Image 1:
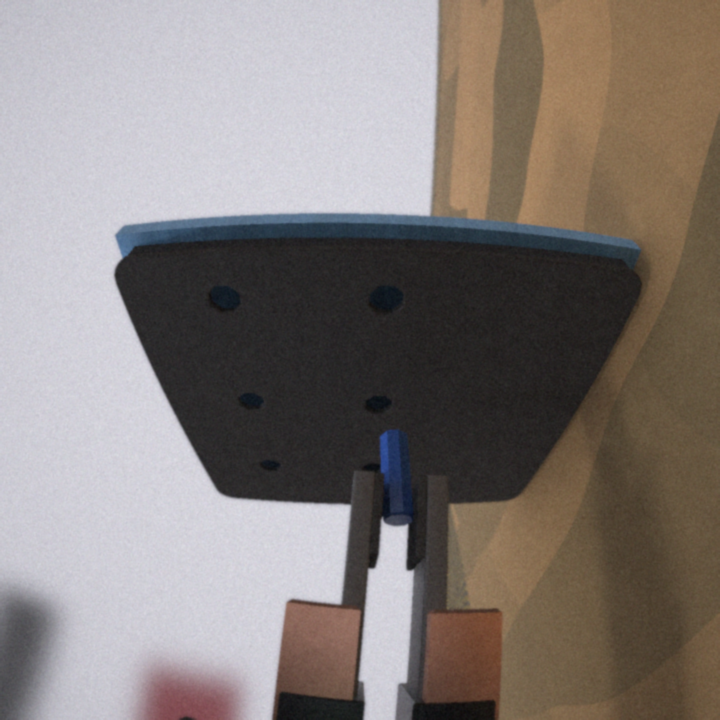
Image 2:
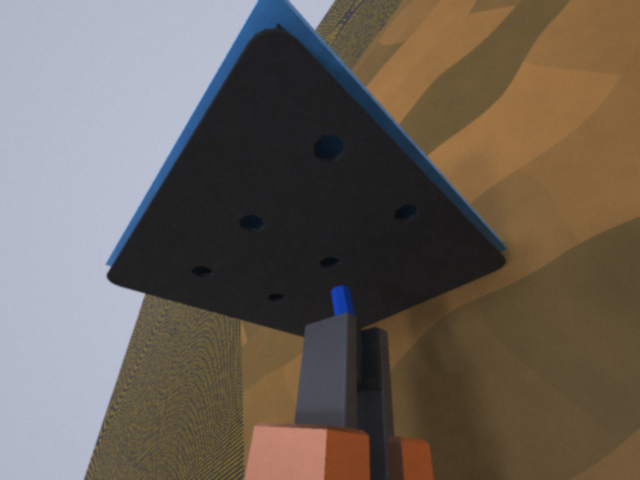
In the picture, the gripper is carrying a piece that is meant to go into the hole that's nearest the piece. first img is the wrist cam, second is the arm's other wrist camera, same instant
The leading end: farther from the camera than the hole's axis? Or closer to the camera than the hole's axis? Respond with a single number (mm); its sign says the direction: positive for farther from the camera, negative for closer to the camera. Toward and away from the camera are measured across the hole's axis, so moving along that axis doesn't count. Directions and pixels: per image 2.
+2.7
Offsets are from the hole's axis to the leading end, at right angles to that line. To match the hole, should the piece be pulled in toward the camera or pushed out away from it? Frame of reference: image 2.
Pulled in
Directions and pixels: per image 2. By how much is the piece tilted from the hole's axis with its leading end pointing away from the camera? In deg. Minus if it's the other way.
+2
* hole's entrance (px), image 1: x=378, y=405
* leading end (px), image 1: x=394, y=436
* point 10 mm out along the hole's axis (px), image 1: x=379, y=431
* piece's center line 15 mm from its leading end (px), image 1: x=396, y=480
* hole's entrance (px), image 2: x=330, y=263
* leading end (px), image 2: x=340, y=289
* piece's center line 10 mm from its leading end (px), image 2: x=344, y=311
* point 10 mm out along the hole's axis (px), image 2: x=331, y=282
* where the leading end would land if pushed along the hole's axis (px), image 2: x=337, y=266
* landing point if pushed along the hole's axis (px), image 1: x=392, y=404
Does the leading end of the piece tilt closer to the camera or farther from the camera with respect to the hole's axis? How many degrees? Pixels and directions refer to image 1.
4° farther
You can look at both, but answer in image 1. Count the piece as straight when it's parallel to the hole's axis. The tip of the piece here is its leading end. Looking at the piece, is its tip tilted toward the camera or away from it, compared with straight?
away
